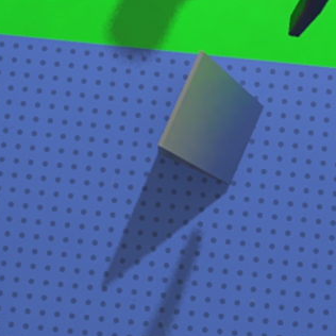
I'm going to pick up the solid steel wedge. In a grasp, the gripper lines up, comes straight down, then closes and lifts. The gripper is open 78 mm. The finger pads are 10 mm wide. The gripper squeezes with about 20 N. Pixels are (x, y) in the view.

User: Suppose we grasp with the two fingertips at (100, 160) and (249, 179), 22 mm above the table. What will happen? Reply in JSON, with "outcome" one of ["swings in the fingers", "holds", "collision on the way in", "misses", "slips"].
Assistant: {"outcome": "slips"}
